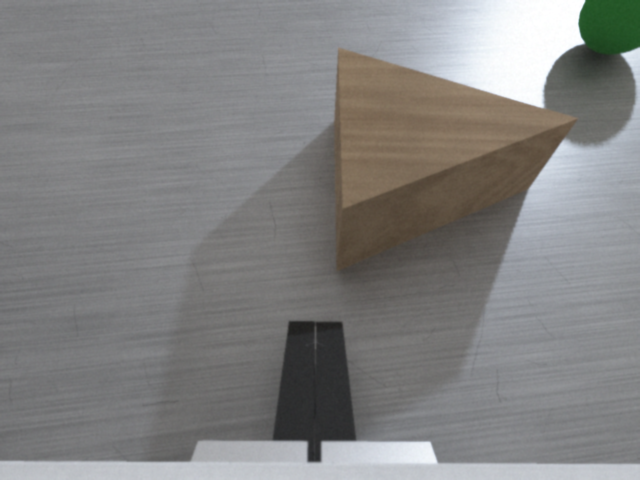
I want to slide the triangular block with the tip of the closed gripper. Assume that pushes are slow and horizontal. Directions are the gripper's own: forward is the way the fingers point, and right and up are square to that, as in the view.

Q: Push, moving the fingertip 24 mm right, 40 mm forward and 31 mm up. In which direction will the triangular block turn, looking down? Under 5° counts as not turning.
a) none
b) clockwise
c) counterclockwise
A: b

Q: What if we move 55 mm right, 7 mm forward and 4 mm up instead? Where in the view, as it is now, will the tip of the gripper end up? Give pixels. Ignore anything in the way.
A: (505, 318)

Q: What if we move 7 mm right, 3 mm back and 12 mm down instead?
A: (341, 384)
